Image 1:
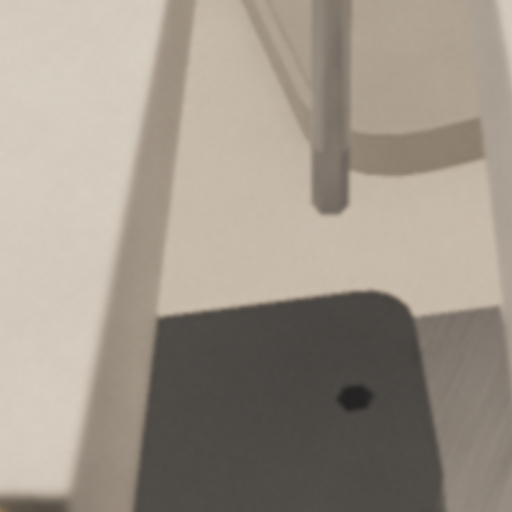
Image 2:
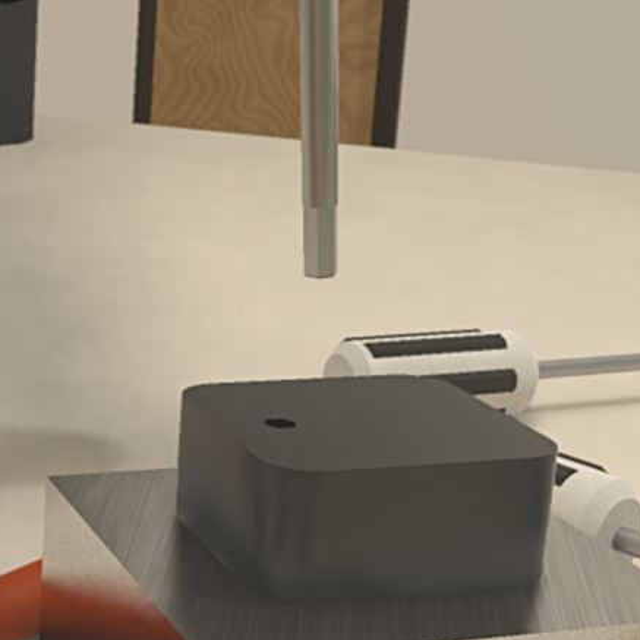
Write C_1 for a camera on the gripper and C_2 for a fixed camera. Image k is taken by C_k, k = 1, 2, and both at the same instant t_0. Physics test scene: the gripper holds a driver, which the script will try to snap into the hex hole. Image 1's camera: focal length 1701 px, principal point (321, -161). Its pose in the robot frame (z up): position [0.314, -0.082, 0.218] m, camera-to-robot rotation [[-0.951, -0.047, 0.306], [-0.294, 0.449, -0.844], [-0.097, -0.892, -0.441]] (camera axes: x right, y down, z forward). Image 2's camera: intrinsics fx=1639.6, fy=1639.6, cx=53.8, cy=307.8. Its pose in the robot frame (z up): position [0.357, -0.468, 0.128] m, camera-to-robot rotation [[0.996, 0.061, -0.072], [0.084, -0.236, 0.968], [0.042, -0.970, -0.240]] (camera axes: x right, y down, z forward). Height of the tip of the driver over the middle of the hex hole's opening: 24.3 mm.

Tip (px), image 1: (330, 206)
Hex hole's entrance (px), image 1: (355, 397)
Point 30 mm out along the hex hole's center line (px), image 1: (333, 214)
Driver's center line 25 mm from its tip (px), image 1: (331, 40)
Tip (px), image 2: (320, 275)
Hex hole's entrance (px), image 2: (280, 423)
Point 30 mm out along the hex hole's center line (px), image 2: (296, 222)
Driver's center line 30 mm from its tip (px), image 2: (319, 57)
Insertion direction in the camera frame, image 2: [-0.04, 0.97, 0.24]
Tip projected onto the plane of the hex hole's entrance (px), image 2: (306, 442)
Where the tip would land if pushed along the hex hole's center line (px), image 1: (347, 350)

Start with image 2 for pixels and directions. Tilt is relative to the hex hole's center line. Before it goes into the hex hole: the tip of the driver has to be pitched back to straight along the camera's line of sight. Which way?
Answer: Toward the lens

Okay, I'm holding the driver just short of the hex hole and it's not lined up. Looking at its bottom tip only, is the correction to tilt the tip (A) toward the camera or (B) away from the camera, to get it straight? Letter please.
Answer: A

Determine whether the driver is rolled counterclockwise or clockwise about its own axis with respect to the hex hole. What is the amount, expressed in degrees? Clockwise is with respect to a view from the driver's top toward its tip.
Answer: Clockwise, 5°

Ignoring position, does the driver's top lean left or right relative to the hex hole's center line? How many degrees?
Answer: Left, 5°

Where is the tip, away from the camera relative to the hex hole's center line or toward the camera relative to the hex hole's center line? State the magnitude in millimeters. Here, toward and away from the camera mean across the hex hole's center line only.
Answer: Toward, 7.8 mm

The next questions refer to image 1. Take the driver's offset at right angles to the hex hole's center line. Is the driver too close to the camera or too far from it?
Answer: Too far

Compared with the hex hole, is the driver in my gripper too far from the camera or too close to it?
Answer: It's too far from the camera.
